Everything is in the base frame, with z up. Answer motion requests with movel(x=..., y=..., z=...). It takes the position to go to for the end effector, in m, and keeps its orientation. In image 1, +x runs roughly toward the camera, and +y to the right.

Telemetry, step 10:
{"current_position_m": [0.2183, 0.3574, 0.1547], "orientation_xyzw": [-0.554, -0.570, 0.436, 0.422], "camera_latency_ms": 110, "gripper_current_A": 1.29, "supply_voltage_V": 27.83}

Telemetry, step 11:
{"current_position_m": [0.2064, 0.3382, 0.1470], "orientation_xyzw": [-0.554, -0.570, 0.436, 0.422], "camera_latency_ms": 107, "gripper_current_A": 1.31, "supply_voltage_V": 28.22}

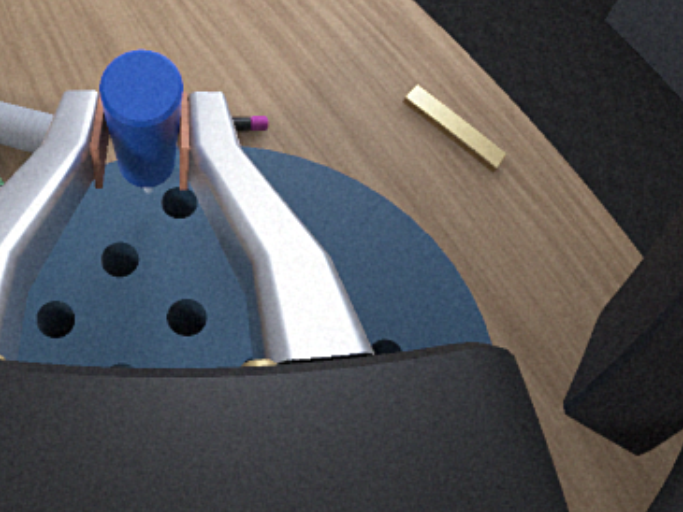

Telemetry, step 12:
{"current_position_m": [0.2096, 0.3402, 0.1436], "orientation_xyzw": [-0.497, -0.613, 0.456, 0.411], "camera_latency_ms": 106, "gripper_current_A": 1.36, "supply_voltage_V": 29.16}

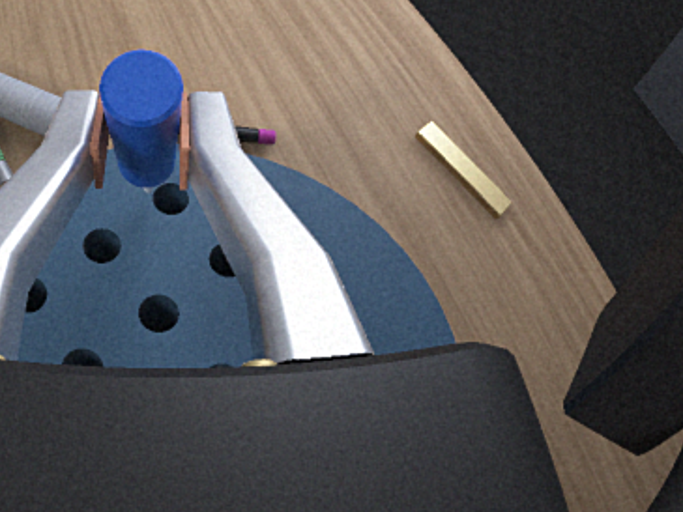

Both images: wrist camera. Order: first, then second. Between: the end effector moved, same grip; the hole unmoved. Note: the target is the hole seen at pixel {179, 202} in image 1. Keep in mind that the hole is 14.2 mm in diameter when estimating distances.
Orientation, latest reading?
[-0.497, -0.613, 0.456, 0.411]
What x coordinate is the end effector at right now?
0.2096
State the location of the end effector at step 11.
[0.2064, 0.3382, 0.1470]
